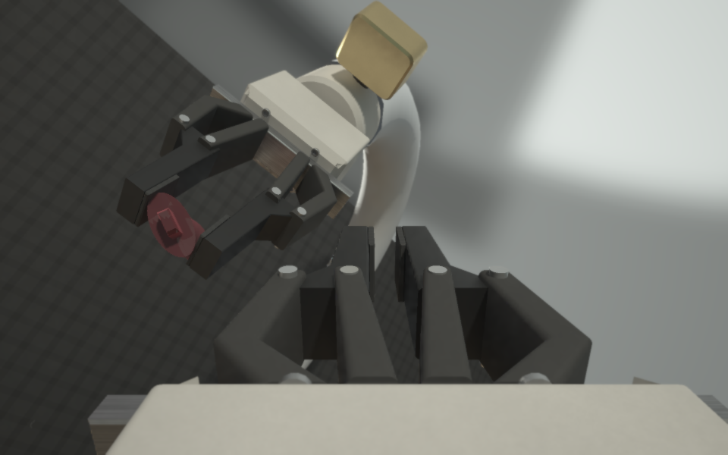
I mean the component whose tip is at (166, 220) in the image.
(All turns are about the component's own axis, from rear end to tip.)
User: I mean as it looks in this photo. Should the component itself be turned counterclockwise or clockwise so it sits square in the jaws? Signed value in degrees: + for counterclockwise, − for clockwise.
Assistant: 25

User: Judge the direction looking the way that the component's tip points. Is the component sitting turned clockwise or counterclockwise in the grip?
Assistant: Counterclockwise

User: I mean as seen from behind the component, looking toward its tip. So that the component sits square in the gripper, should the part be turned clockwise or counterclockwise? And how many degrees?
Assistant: Clockwise, 25°
